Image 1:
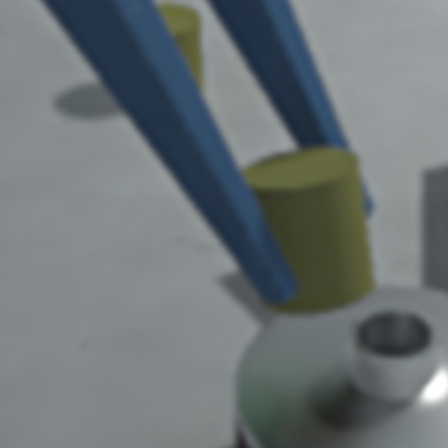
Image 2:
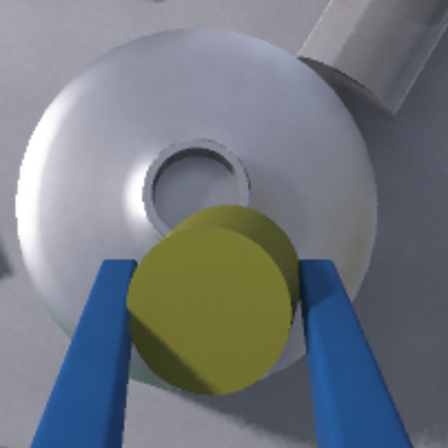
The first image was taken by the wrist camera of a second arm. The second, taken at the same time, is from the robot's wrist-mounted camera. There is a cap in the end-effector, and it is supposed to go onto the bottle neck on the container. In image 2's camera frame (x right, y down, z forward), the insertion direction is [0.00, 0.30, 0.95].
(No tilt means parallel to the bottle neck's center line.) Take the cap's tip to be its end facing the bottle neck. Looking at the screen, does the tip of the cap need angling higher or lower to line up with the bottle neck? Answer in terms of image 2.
Lower

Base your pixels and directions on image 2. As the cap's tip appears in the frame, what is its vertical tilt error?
Tip tilted up

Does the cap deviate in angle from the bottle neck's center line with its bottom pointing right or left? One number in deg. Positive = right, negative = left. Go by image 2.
8

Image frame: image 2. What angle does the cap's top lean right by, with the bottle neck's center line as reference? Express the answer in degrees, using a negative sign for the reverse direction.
-8

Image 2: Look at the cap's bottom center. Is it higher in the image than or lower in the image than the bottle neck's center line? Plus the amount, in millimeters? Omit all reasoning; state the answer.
15 mm lower

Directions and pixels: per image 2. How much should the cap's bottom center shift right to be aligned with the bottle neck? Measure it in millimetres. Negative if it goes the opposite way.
-5

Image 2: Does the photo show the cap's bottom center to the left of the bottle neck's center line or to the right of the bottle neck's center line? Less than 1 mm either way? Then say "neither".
right
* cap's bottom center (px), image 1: [317, 290]
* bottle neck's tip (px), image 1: [395, 333]
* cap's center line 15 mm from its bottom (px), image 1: [307, 219]
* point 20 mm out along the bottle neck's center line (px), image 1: [399, 251]
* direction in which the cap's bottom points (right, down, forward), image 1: [0.12, 0.94, 0.33]
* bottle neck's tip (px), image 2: [196, 192]
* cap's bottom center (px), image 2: [229, 277]
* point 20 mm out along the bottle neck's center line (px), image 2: [195, 173]
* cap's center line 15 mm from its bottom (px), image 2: [217, 296]
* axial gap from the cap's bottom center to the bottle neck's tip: 9 mm
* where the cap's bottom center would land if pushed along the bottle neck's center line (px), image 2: [228, 281]
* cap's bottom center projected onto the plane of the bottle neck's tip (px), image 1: [317, 325]

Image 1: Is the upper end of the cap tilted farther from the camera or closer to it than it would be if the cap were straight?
farther

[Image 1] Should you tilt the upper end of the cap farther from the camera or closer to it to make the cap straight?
closer
